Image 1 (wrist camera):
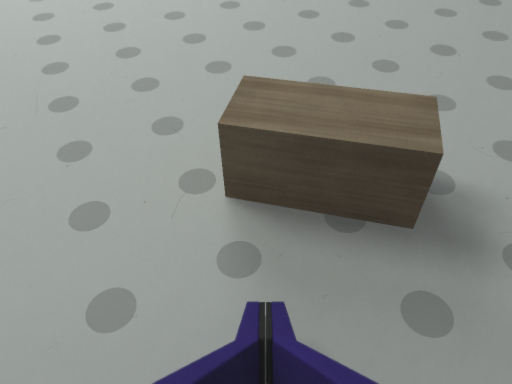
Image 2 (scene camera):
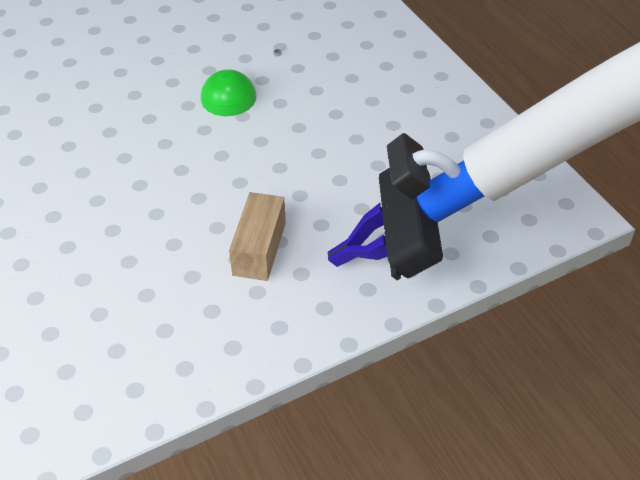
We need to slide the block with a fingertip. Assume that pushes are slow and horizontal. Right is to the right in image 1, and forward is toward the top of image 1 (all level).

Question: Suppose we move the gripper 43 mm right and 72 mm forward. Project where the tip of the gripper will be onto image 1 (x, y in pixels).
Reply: [358, 173]

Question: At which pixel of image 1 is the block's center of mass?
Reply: [325, 149]

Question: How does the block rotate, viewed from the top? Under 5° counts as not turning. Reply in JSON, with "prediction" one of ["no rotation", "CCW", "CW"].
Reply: {"prediction": "CCW"}

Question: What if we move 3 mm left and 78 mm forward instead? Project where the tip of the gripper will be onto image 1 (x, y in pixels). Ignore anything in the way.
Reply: [255, 167]
